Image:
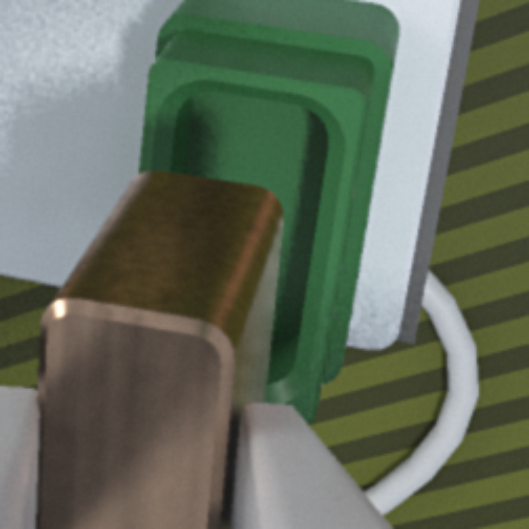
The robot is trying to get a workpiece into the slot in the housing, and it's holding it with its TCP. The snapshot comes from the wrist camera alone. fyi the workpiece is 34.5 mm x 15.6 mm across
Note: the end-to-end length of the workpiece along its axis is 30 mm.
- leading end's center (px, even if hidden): (194, 332)
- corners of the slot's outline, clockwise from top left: (175, 90), (332, 116), (288, 399), (145, 368)
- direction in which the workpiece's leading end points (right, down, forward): [0.28, -0.32, 0.91]
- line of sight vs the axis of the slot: 26°
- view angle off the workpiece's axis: 30°
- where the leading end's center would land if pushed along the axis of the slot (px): (237, 230)
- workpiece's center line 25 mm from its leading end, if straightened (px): (137, 470)

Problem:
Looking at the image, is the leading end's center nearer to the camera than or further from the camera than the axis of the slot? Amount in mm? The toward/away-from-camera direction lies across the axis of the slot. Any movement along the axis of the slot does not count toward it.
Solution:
nearer, 2 mm

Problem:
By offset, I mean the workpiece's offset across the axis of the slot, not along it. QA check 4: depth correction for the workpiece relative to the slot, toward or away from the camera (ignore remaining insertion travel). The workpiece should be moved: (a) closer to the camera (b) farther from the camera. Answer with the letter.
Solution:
b

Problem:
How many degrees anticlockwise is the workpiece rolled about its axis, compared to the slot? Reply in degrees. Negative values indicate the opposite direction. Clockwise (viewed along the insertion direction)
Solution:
+2

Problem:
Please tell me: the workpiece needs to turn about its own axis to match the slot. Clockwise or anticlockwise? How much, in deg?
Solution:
clockwise, 2°

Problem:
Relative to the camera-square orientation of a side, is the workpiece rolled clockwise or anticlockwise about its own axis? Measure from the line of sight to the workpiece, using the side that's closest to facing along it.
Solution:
anticlockwise
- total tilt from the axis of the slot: 0°
